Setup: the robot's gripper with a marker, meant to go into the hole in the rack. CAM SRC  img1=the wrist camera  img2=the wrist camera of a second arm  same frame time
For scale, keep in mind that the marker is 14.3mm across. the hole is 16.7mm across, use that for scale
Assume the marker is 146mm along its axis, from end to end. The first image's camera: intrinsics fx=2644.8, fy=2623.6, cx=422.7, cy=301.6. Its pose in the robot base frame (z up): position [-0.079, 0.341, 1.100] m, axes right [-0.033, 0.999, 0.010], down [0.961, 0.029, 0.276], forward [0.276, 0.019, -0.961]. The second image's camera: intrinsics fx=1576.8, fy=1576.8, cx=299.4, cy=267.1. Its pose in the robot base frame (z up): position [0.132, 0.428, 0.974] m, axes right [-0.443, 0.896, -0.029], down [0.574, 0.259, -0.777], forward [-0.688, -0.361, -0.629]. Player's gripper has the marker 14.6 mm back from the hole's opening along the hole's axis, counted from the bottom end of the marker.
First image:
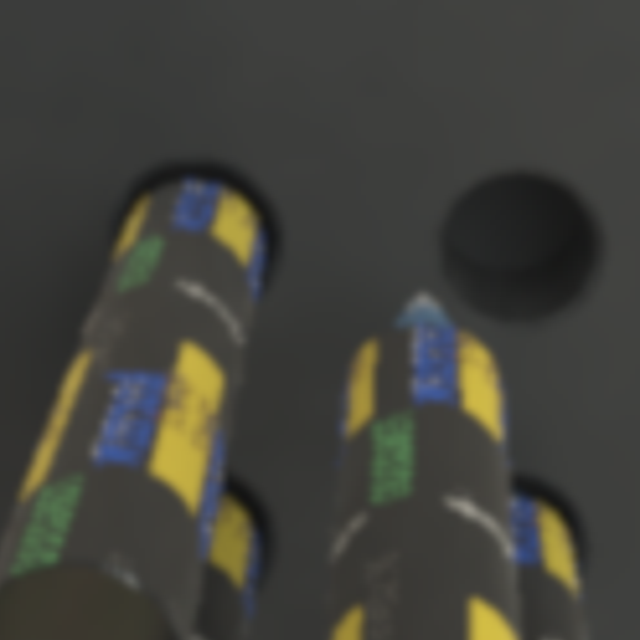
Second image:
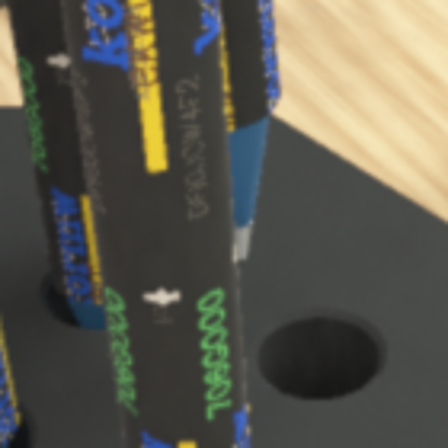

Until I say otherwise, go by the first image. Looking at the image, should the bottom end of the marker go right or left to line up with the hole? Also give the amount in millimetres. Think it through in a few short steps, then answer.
Leading end at [423, 302], hole at [518, 251]
Gap along the axis ≈ 14.6 mm
Pushed straight in, it lands at [421, 264]
Its miss has a component of 97.0 px left
Scale that way ≈ 9.52 px/mm
Offset = 97.0 / 9.52 = 10.2 mm
Answer: Right, 10.2 mm
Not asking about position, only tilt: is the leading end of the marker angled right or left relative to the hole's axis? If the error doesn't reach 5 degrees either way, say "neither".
neither
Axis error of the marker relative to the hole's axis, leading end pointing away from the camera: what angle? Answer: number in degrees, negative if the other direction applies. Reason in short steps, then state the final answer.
If it were straight, the marker would be seen about 16° from end-on
It's seen about 20° from end-on
Its back end leans 20 - 16 = 4° farther from the camera, so its leading end points closer to the camera
Answer: -4
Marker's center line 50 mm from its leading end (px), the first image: [423, 506]
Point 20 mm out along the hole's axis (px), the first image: [527, 303]
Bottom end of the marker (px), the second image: [240, 256]
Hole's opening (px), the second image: [318, 352]
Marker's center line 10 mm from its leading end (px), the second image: [233, 196]
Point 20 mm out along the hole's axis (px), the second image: [315, 235]
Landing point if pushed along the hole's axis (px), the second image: [246, 339]
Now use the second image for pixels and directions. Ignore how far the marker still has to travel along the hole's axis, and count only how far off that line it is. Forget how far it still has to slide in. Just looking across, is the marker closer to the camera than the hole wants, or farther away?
farther away
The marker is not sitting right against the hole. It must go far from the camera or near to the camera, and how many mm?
Near to the camera, by 3.3 mm.
